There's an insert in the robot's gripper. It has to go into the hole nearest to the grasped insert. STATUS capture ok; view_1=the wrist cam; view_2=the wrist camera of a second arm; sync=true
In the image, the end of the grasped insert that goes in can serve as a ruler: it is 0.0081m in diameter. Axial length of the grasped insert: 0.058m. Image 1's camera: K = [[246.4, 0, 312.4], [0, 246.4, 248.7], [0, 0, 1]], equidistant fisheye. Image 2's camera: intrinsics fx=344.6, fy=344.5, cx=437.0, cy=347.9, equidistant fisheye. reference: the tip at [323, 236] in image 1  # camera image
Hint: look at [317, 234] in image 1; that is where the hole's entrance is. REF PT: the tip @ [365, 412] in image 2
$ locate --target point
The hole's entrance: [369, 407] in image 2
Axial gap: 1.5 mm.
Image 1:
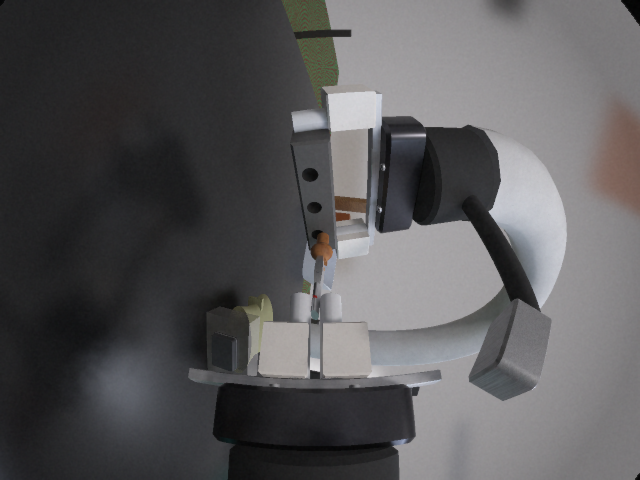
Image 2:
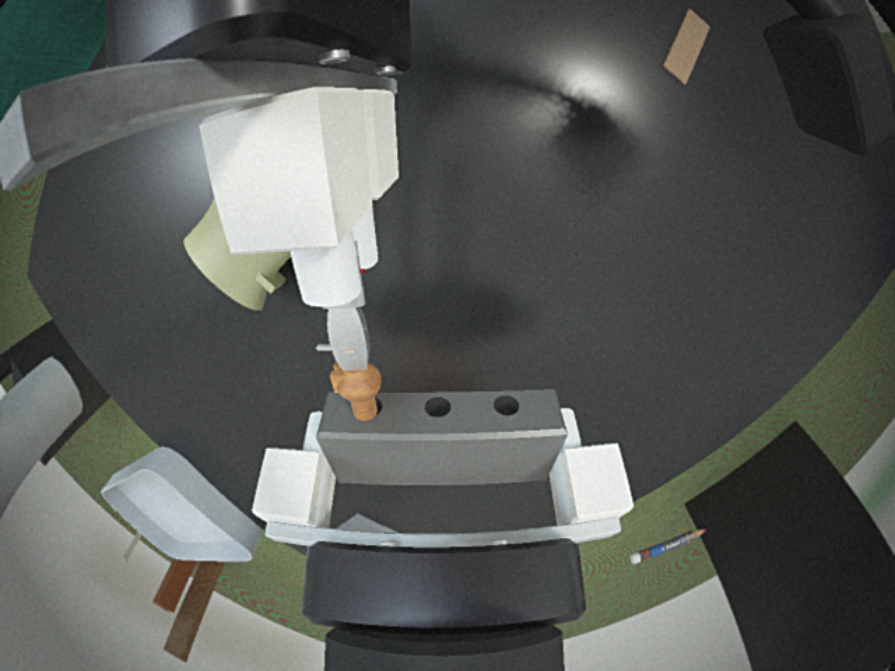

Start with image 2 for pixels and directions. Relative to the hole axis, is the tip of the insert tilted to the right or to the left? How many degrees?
Left, 1°

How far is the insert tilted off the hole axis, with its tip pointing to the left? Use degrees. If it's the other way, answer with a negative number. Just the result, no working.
1

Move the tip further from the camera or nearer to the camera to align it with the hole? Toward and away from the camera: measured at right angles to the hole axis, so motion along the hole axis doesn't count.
Further

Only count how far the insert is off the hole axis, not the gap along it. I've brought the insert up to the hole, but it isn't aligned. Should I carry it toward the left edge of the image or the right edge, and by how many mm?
The right edge, 2 mm

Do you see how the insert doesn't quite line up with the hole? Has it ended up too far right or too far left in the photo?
It's ended up too far left.

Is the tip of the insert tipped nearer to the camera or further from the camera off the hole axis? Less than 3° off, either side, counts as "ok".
Nearer

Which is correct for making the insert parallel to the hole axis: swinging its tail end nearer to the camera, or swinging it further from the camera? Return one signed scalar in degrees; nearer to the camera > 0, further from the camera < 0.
5
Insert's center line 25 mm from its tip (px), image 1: [320, 266]
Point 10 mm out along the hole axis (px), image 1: [317, 245]
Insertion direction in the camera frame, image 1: [0.01, -0.75, 0.66]
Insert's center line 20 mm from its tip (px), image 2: [355, 365]
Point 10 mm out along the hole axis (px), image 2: [364, 387]
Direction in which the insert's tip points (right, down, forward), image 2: [0.03, 0.82, 0.58]
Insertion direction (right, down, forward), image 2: [0.02, 0.76, 0.65]
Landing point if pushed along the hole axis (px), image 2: [366, 415]
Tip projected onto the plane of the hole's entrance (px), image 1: [323, 235]
